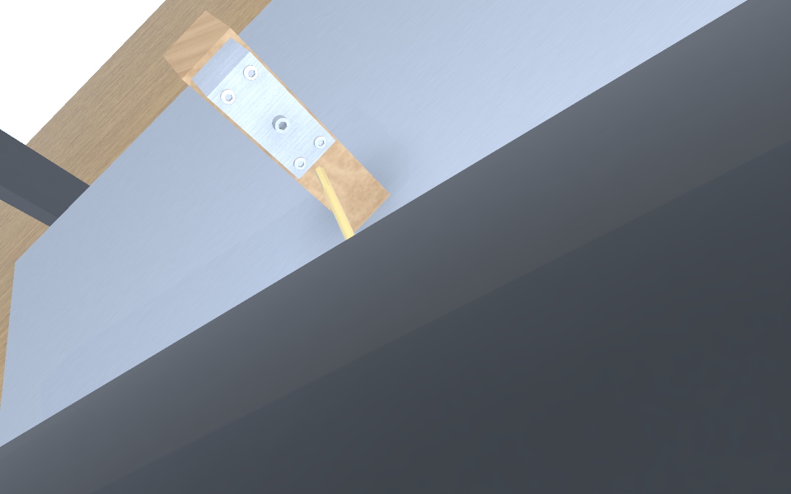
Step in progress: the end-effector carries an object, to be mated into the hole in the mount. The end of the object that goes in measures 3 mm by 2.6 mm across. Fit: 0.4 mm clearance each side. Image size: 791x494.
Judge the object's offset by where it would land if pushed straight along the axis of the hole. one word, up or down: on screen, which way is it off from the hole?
up
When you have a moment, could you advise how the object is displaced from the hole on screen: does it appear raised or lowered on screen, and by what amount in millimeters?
Raised, 6.5 mm
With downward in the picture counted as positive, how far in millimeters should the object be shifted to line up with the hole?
+6.5 mm
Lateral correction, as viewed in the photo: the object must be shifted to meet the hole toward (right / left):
Right
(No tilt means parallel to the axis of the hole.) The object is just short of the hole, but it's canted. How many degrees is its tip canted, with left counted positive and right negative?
-7°
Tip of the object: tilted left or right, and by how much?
Right by 7°
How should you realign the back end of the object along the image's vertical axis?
Tilt it up
